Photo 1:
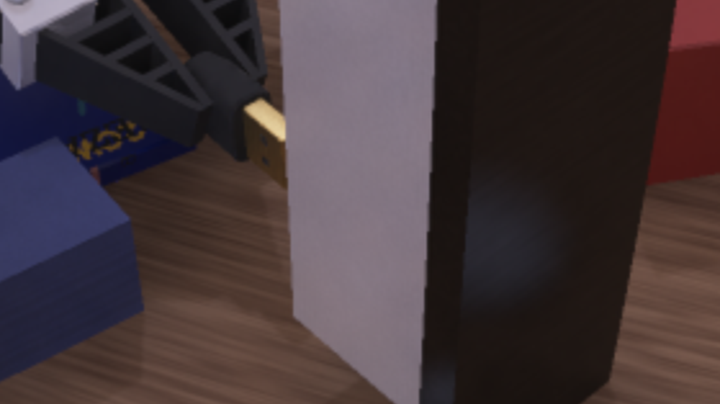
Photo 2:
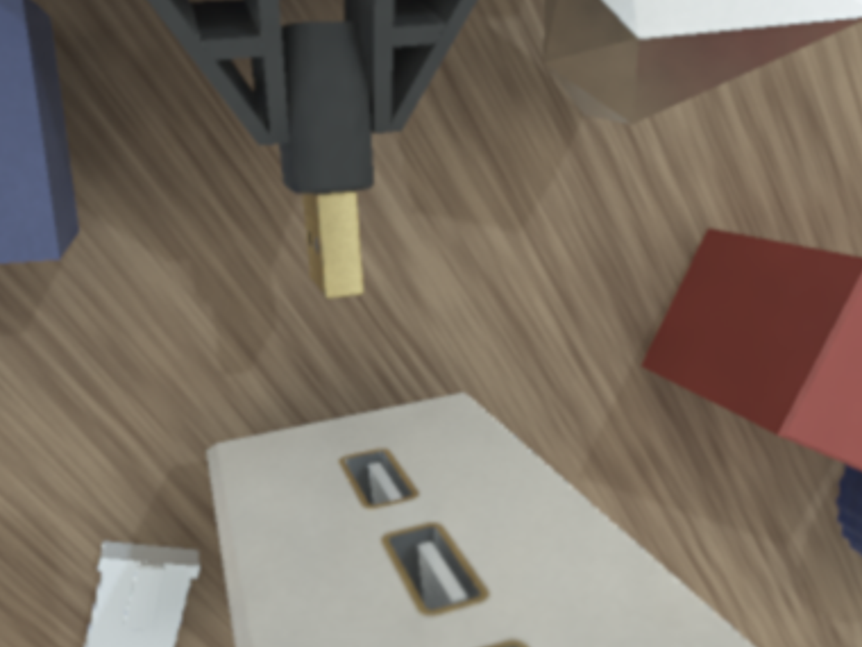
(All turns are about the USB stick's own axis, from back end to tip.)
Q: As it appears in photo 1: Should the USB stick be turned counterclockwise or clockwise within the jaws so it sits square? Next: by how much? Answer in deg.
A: 0.0°
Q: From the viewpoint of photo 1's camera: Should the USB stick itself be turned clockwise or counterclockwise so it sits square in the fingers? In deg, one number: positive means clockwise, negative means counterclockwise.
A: 0.0
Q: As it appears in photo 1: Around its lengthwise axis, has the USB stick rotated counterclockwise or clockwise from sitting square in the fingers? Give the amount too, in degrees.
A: 0.0°
